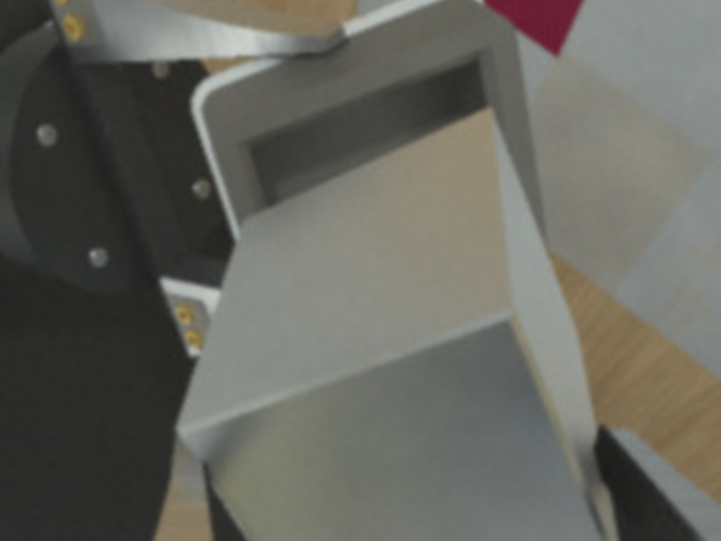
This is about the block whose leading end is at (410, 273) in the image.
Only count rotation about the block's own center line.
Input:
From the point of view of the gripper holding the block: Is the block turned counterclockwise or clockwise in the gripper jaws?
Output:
Counterclockwise
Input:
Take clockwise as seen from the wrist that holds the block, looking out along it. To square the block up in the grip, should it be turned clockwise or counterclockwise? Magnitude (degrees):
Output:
Clockwise, 31°
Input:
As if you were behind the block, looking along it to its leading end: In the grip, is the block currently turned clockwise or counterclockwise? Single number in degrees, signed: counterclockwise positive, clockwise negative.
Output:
31
